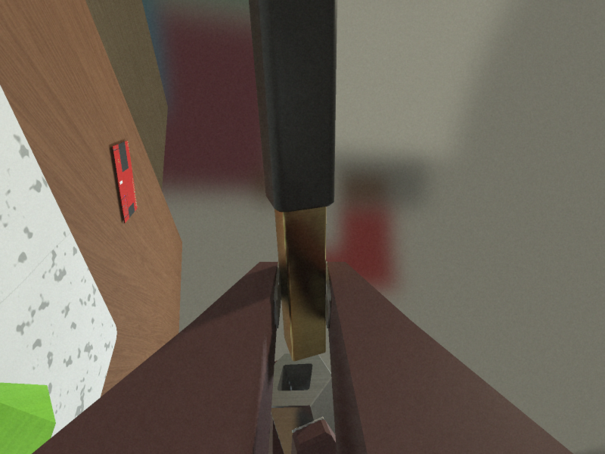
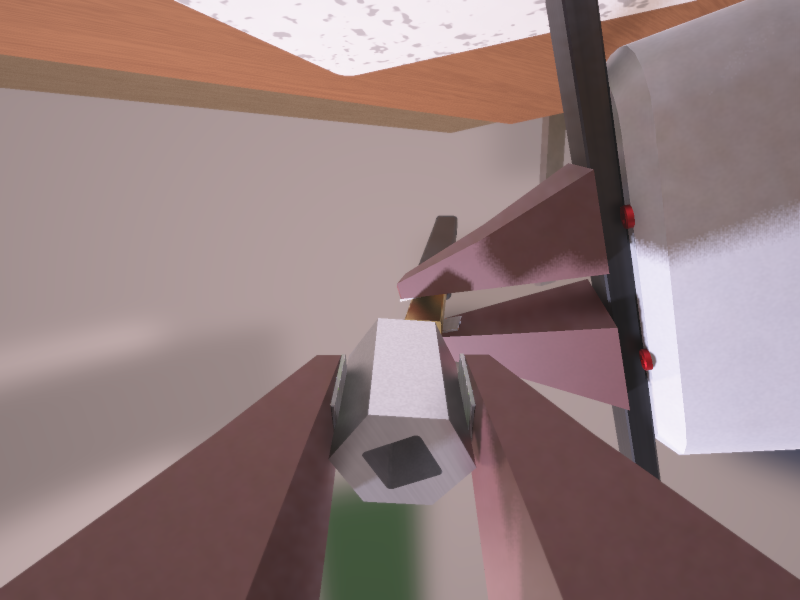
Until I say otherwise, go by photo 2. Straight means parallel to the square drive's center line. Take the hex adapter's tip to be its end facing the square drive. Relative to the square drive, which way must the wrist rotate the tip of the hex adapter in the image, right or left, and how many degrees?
Right, 10 degrees
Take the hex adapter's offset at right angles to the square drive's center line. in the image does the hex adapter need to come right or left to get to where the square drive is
right
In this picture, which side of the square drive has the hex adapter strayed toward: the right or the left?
It has strayed toward the left.
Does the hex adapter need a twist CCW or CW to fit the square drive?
It needs a 25° twist CW.
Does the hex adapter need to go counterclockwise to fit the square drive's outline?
No
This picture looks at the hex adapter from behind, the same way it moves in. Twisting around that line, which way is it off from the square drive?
Counterclockwise.
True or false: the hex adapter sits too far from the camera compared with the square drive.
False
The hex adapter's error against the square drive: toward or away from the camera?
Toward
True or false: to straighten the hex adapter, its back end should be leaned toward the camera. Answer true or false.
true
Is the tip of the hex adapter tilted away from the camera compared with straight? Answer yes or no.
no
